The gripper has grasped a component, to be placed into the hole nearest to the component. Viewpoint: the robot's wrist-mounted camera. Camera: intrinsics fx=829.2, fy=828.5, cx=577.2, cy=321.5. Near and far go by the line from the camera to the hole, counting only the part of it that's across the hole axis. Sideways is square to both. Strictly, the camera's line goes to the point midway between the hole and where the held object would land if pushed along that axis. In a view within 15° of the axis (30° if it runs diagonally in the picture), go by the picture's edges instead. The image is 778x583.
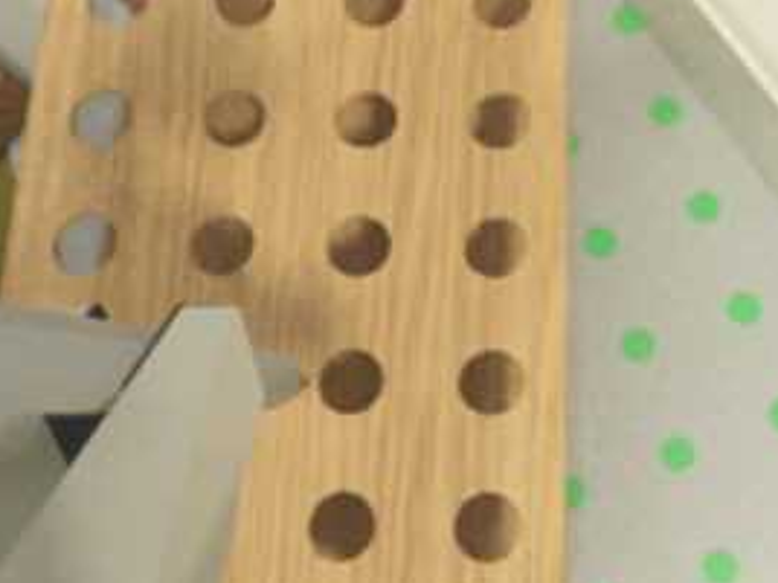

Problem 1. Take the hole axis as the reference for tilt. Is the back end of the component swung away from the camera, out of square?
No

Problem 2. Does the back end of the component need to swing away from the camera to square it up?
Yes

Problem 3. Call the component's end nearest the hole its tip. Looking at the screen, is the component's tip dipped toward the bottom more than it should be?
No

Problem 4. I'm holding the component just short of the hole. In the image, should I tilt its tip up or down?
Down

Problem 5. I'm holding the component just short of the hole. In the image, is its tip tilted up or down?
Up

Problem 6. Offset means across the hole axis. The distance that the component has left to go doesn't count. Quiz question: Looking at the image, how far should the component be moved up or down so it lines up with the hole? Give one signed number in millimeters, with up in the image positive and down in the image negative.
+3.8 mm

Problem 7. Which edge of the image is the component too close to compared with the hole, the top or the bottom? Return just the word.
bottom
